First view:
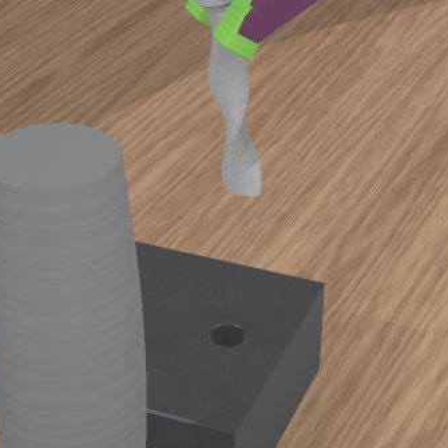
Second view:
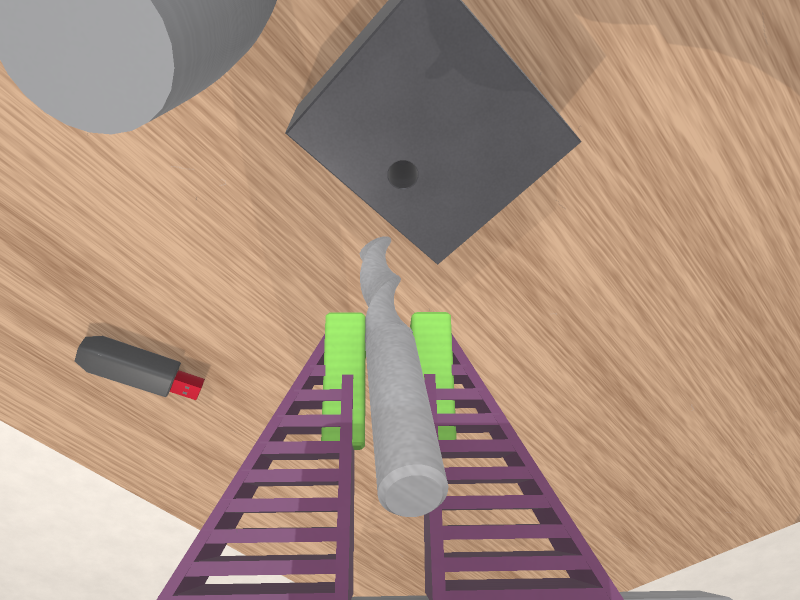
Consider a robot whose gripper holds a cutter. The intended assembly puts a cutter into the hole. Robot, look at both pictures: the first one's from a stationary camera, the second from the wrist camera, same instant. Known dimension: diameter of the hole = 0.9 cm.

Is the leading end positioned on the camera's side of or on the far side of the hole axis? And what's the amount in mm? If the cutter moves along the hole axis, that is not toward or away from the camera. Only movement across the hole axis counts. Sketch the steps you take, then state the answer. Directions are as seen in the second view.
The second view: leading end at (375, 247), hole at (402, 174)
The first view: leading end at (243, 190), hole at (227, 334)
Let g be the gap along the axis, d the offset away from the second view's camera, and s the offset to the right in the second view
s ≈ -7.6 mm
In the second view it looks 16.8 mm out along the axis: 0.38 g + 0.92 d + 0.05 s = 16.8
In the first view it looks 31.9 mm out along the axis: 0.81 g + 0.23 d + 0.54 s = 31.9
Solving: g = 44.3 mm, d = 0.4 mm
Answer: Far side, 0.4 mm

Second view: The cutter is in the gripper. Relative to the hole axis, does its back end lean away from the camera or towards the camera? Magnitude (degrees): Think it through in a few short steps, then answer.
Leading end at (375, 247)
50 mm back along its center line: (393, 363)
If it were straight, that would be at (369, 390)
The difference has a component of 25.5 px towards the camera
At about 4.43 px/mm, that's 25.5 / 4.43 = 5.8 mm
Its back end leans asin(5.8 / 50) = 7° that way, so its leading end points away from the camera
Answer: Towards, 7°

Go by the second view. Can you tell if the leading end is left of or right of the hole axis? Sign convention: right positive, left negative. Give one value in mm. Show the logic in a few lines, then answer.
Leading end at (375, 247), hole at (402, 174)
Gap along the axis ≈ 44.6 mm
Pushed straight in, it lands at (378, 175)
Its miss has a component of 24.8 px left
Scale that way ≈ 3.26 px/mm
Offset = 24.8 / 3.26 = 7.6 mm
Answer: -7.6
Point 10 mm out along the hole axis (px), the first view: (227, 301)
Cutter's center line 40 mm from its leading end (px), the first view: (219, 18)
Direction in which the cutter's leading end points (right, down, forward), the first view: [0.14, 0.82, 0.55]
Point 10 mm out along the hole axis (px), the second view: (403, 188)
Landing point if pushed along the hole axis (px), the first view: (240, 352)
